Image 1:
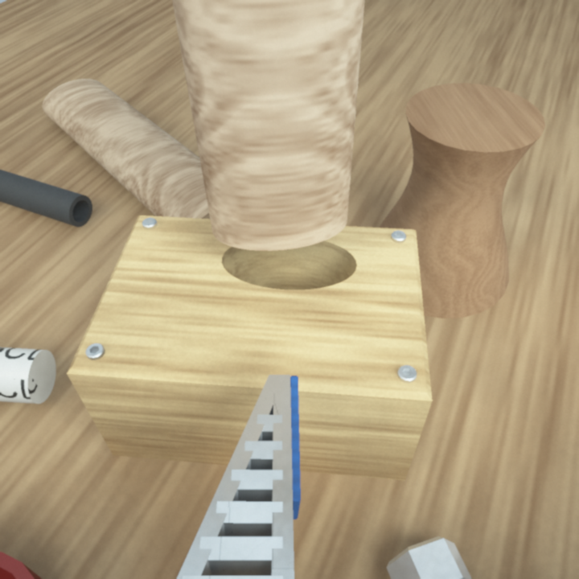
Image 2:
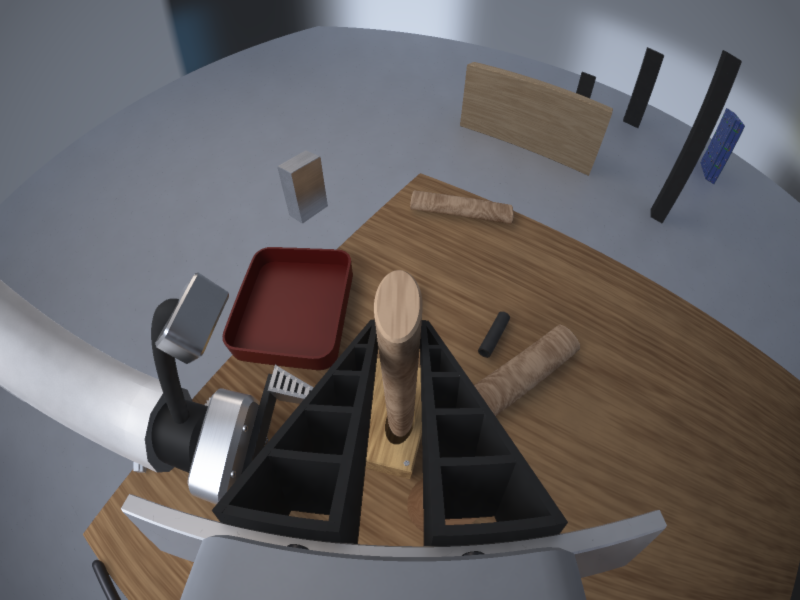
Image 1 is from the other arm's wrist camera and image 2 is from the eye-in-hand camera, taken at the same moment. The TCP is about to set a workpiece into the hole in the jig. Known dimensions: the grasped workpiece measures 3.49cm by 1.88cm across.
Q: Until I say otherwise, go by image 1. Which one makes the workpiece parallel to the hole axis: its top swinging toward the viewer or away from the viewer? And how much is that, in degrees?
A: away, 2°

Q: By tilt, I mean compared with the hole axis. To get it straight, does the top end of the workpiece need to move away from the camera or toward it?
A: Away

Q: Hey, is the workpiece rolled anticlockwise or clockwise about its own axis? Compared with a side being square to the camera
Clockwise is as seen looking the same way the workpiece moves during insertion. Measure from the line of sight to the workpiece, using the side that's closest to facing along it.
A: anticlockwise

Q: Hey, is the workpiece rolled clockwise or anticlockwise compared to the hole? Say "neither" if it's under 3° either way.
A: anticlockwise

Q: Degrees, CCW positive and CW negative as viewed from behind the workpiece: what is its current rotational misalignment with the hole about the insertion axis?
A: 12°
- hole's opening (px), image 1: (288, 261)
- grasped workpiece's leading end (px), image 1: (280, 228)
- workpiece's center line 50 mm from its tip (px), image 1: (271, 31)
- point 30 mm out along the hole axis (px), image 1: (286, 169)
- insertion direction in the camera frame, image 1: [0.01, 0.68, 0.73]
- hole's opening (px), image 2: (400, 421)
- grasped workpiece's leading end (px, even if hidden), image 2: (400, 413)
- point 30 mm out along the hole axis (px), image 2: (401, 408)
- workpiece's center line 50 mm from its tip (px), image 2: (400, 387)
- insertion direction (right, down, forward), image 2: [-0.01, 0.60, 0.80]
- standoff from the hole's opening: 12 mm
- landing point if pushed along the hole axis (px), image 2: (400, 418)
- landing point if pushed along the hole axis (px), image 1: (281, 262)
